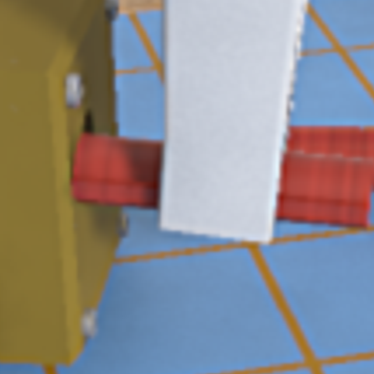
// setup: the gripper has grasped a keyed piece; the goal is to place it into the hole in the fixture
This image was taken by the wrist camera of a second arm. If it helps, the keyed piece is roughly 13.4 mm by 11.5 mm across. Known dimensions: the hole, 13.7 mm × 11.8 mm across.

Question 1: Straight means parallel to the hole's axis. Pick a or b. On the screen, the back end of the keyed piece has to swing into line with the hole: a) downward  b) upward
b

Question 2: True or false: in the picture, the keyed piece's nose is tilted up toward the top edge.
True

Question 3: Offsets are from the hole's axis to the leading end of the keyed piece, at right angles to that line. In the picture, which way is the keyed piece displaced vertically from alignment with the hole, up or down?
Down

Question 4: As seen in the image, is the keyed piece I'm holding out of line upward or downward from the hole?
downward
